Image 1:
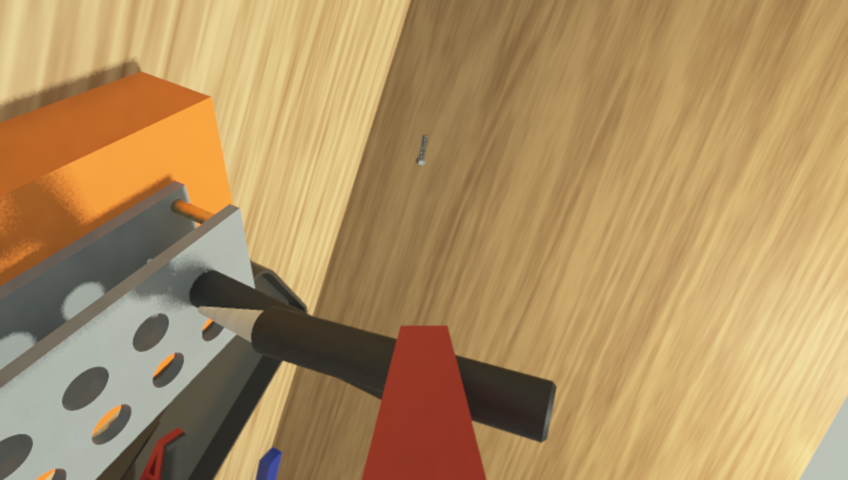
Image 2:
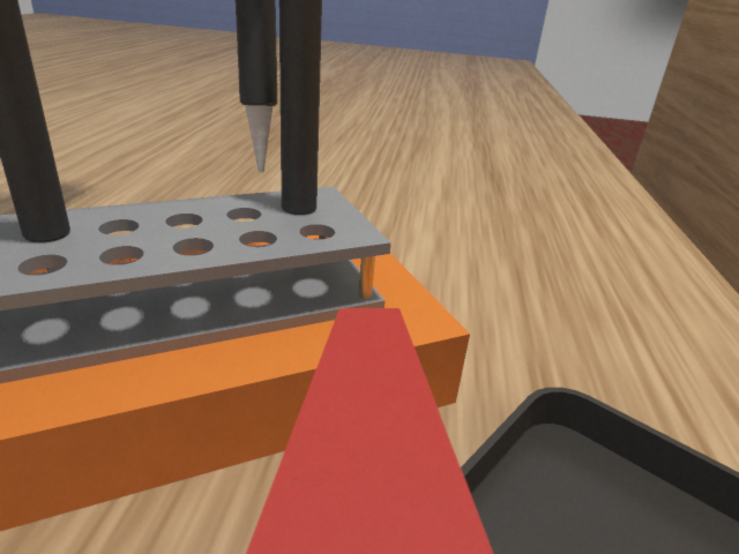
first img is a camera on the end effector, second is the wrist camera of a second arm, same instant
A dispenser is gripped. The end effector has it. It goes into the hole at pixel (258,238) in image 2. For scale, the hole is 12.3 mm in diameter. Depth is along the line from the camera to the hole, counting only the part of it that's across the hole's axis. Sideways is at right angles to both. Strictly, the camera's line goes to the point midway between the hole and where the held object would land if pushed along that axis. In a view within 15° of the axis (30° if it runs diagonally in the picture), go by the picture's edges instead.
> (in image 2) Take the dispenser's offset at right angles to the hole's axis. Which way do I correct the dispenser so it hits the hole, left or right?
left

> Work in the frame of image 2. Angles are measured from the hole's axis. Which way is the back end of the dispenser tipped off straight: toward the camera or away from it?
The back end is tipped away from the camera.

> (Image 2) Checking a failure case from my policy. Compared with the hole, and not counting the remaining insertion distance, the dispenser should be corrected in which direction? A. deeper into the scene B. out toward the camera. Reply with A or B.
B

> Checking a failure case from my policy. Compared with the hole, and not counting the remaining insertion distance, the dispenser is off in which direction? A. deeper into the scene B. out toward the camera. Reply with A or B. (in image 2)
A
